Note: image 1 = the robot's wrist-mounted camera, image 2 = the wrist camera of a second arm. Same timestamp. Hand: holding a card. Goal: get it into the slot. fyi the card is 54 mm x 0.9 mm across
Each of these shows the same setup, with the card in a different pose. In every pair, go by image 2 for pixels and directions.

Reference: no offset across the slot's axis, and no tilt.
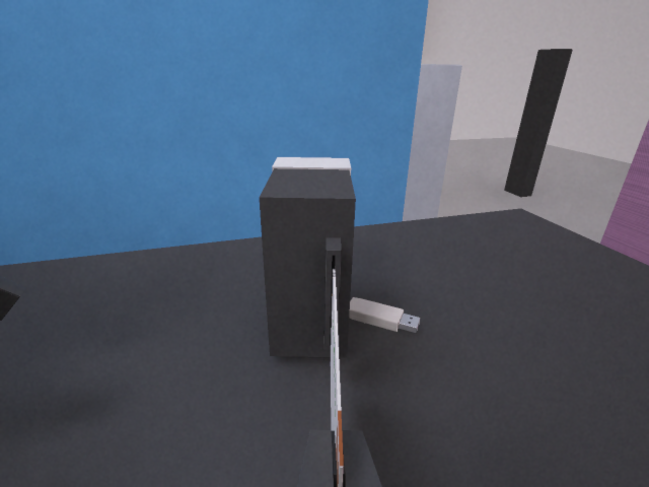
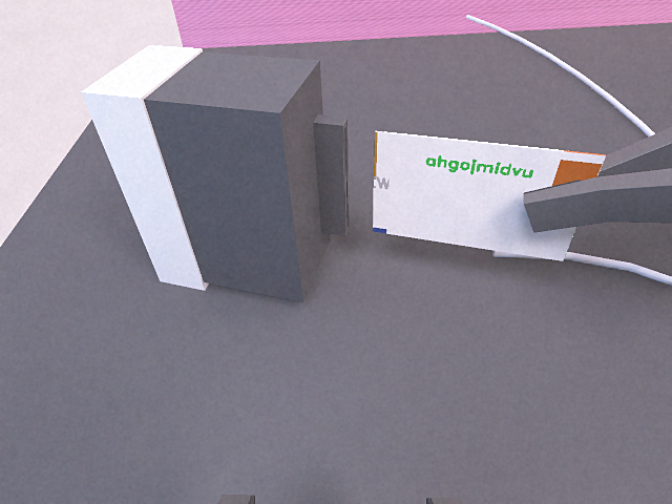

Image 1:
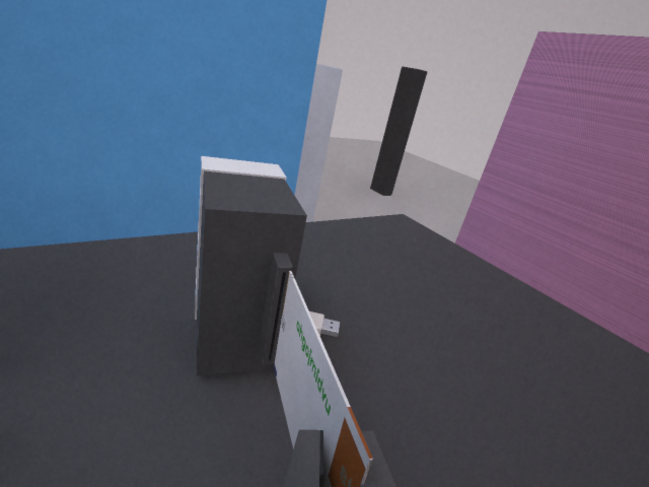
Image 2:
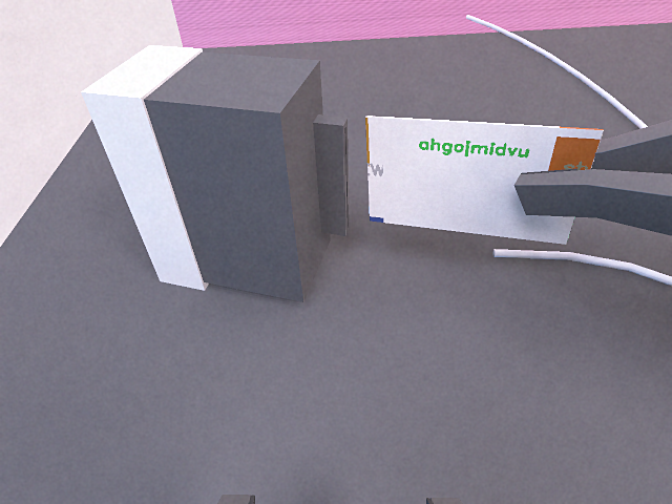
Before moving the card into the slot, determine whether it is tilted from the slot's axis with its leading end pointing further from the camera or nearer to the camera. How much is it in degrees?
further, 2°

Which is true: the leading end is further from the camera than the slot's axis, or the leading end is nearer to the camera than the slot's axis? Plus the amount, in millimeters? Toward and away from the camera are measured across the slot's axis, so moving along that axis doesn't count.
nearer, 3.9 mm

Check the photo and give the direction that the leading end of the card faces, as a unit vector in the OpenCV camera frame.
[-0.95, -0.13, 0.28]

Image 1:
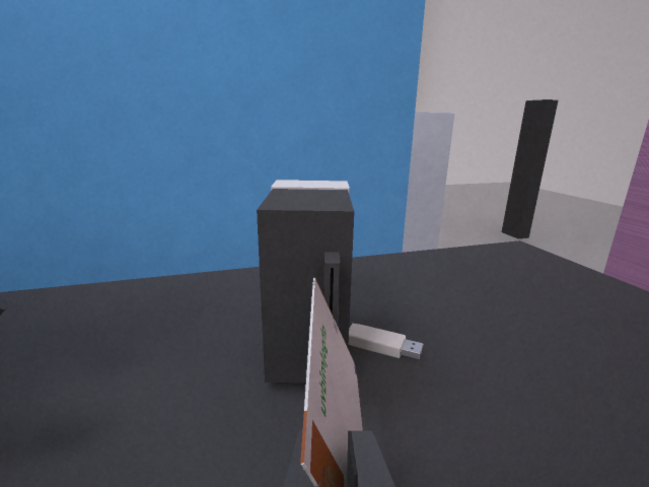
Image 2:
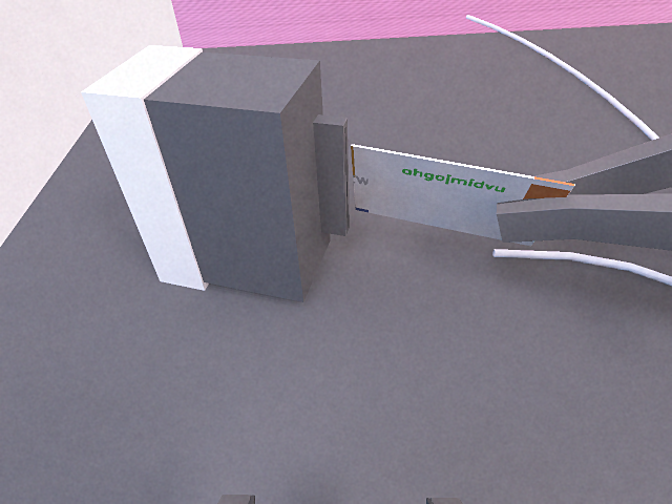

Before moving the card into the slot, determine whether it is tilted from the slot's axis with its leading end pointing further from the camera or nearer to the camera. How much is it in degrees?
nearer, 2°

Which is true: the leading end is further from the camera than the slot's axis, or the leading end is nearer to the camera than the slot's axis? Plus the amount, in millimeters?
further, 2.2 mm

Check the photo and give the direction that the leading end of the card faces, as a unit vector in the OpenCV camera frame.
[-0.96, -0.22, 0.19]

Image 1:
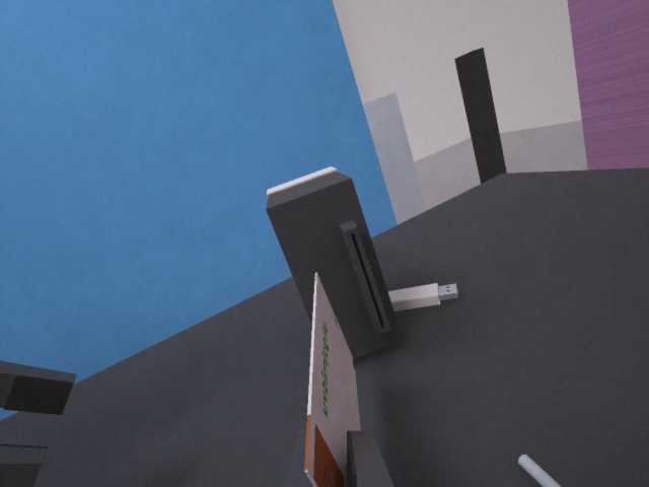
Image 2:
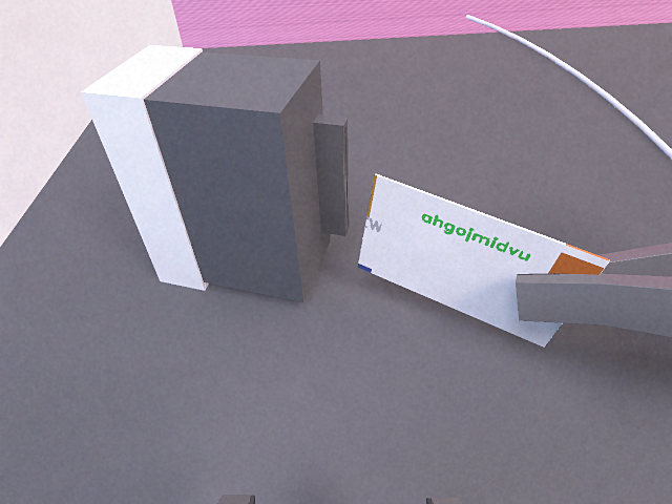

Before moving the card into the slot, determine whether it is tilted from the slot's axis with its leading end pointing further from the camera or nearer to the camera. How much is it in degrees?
further, 3°

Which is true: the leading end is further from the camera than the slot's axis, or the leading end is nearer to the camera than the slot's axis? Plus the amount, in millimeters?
nearer, 13.6 mm

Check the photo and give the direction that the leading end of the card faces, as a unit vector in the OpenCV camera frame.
[-0.89, -0.38, 0.27]
